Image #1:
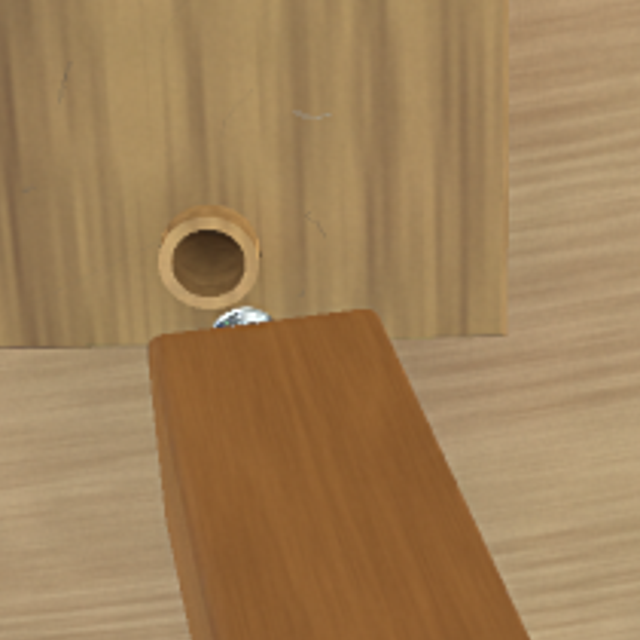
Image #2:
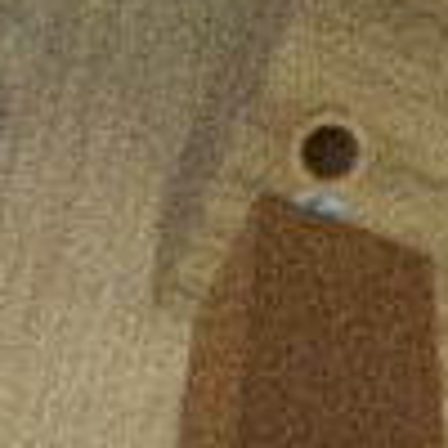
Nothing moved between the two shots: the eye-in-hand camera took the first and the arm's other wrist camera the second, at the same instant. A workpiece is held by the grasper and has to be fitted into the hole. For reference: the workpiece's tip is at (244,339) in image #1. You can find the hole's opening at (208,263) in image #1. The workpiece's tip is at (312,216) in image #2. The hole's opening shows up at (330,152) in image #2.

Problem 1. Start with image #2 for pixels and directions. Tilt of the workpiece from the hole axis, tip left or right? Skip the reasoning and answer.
right
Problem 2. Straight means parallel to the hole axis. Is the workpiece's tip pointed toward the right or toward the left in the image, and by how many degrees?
Toward the right, 7°
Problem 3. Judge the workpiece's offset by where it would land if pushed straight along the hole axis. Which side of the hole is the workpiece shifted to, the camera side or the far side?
The far side, 2.4 mm.
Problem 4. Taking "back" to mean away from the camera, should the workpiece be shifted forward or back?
forward
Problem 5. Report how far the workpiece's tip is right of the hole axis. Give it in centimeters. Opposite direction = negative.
-0.43
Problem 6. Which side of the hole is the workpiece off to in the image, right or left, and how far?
Left, 4.3 mm
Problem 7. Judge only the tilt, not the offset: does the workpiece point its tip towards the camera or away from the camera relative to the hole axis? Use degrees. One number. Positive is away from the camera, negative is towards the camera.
-8
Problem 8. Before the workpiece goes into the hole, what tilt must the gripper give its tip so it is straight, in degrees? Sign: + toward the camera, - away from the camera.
-8°
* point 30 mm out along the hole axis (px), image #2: (353,235)
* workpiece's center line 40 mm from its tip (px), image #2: (306,413)
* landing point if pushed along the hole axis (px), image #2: (303,175)
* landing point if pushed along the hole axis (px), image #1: (249,278)
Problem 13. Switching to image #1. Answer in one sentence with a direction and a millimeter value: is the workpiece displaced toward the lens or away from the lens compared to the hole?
It is displaced 1.2 mm away from the lens.
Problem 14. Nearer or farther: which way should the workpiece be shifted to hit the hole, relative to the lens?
Nearer
